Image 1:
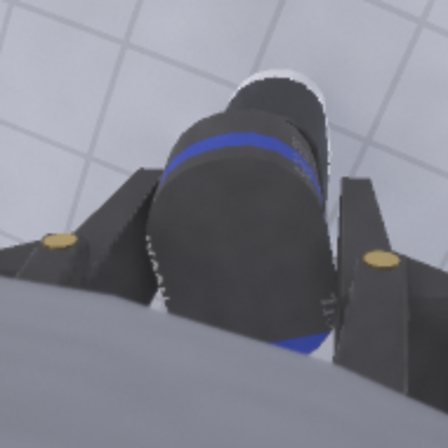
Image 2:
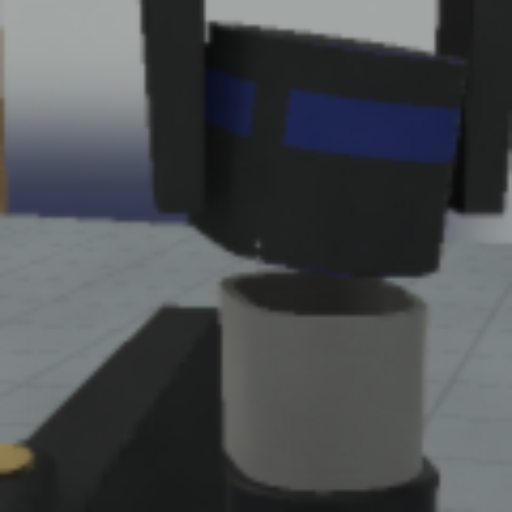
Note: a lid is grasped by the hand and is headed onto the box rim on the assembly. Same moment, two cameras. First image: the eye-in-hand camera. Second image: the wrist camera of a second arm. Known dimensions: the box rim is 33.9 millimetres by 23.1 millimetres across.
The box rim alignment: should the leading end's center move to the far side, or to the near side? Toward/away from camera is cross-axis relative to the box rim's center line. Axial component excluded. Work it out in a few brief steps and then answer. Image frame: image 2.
Image 2: leading end at (310, 245), box rim at (320, 293)
Image 1: leading end at (248, 206), box rim at (253, 230)
Let g be the gap along the axis, d the offset away from image 2's camera, and s the offset to the right in image 2
s ≈ -1.4 mm
In image 2 it looks 6.2 mm out along the axis: 0.98 g + 0.18 d = 6.2
In image 1 it looks -4.2 mm out along the axis: 0.43 g - 0.9 d - 0.1 s = -4.2
Solving: g = 5.0 mm, d = 7.2 mm
Answer: near side
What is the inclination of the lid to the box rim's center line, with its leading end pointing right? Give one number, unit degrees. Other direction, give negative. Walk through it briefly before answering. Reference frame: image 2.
Leading end at (310, 245)
20 mm back along its center line: (329, 90)
If it were straight, that would be at (313, 89)
The difference has a component of 16.2 px right
At about 7.87 px/mm, that's 16.2 / 7.87 = 2.1 mm
Its back end leans asin(2.1 / 20) = 6° that way, so its leading end points left
Answer: -6
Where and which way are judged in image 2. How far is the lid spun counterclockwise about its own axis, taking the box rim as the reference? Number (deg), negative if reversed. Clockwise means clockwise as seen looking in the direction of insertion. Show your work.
Across its leading end, its midline runs from (205, 238) to (410, 251)
Matched to the box rim, that would run from (202, 236) to (413, 253)
So it's rolled about 5° counterclockwise
Answer: 5
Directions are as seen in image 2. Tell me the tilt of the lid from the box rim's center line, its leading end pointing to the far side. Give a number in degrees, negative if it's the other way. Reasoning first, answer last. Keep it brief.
If it were straight, the lid would be seen about 81° from end-on
It's seen about 81° from end-on
Its back end leans 81 - 81 = 0°
Answer: 0
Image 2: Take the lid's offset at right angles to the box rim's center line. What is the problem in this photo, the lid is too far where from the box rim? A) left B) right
A
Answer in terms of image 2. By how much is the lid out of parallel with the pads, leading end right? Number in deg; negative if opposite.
-6
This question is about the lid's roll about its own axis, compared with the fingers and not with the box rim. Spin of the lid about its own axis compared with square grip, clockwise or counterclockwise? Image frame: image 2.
counterclockwise
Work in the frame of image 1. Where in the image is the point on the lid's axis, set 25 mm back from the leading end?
(244, 269)
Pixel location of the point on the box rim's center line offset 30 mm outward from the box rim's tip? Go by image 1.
(232, 304)
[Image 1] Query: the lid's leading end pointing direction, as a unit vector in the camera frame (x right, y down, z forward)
[0.01, -0.41, 0.91]
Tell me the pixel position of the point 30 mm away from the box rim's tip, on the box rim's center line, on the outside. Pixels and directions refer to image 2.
(325, 50)
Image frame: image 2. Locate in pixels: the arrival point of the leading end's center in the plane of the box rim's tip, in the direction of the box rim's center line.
(310, 282)
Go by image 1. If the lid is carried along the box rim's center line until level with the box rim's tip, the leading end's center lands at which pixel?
(251, 197)
